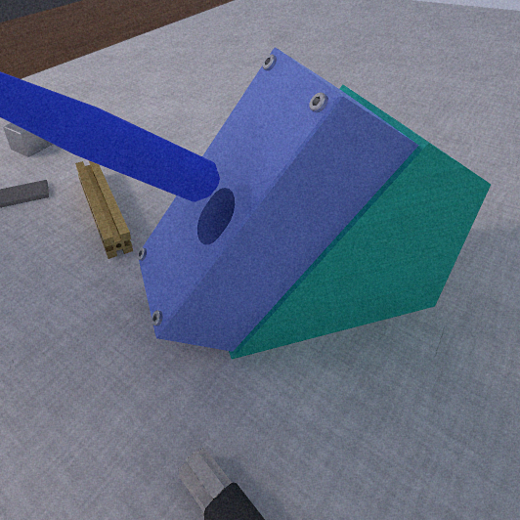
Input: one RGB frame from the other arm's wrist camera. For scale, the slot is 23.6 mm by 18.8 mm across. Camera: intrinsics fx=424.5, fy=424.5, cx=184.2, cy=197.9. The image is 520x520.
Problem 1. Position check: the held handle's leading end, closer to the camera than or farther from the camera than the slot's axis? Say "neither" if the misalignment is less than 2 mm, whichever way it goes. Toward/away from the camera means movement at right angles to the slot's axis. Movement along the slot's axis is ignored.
closer
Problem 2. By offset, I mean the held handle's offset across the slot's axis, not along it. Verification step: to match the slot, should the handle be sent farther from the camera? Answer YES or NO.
YES
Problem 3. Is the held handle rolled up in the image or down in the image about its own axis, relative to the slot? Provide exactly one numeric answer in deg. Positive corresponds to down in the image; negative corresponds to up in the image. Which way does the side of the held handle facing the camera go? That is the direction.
3
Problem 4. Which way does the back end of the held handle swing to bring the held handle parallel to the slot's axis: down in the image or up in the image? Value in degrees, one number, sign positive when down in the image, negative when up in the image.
1
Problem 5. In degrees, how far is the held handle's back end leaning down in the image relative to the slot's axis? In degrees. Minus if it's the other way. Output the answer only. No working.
-1
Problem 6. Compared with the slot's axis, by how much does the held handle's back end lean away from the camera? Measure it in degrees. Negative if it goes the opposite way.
-1
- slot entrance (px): [215, 216]
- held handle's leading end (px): [211, 185]
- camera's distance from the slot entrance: 16.1 cm
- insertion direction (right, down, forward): [0.83, 0.30, 0.47]
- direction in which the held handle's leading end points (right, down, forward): [0.81, 0.32, 0.50]
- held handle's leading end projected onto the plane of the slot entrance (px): [234, 195]
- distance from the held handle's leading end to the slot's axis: 12.3 mm
